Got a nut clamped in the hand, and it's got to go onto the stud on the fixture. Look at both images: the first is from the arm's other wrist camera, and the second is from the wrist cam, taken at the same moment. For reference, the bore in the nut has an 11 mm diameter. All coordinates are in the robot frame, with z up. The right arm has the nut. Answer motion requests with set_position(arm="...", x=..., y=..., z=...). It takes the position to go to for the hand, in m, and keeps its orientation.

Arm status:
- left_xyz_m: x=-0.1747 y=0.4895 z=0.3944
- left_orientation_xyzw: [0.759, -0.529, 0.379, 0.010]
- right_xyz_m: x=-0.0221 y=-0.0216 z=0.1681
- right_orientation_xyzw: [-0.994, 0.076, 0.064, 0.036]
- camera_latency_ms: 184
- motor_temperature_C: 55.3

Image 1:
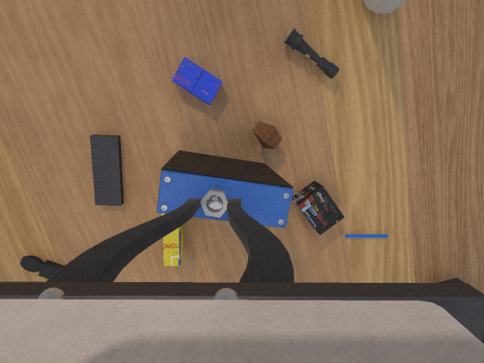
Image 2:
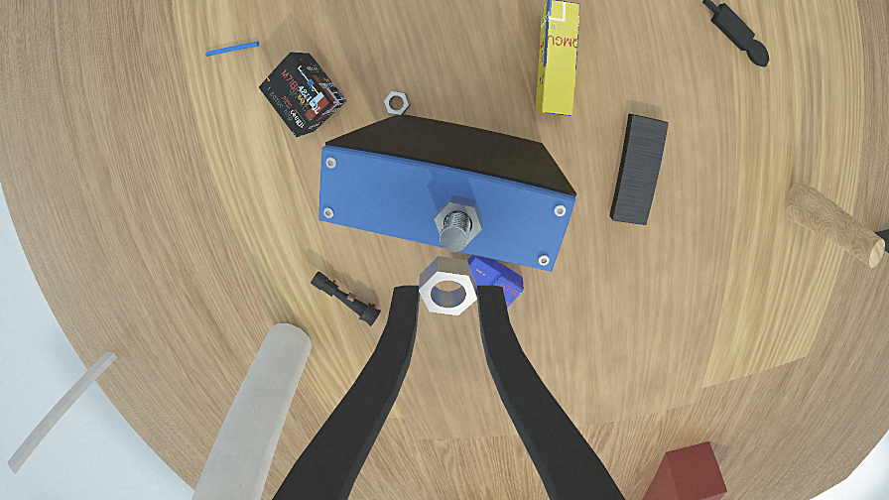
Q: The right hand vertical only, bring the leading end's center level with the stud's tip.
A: set_position(arm="right", x=-0.0221, y=-0.0216, z=0.1567)
